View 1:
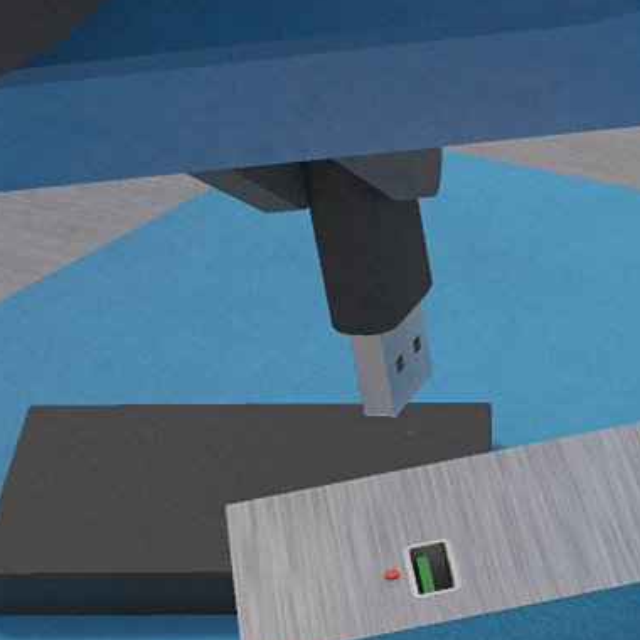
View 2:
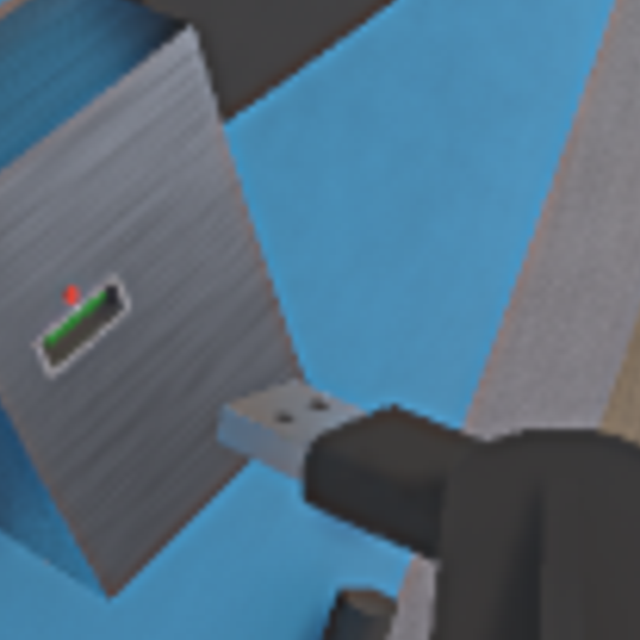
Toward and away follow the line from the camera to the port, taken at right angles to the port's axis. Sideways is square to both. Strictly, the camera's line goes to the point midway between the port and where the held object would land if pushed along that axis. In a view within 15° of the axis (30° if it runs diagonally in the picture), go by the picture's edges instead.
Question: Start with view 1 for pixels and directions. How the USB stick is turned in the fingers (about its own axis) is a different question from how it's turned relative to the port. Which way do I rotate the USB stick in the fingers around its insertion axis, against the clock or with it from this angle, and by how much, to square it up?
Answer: Against the clock, 17°

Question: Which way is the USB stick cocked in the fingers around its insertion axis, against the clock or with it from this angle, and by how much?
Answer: With the clock, 17°

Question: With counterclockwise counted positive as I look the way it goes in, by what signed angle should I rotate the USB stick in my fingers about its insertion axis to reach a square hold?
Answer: 17°

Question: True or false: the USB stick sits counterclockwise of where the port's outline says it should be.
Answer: False.

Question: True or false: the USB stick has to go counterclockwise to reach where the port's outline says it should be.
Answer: True.
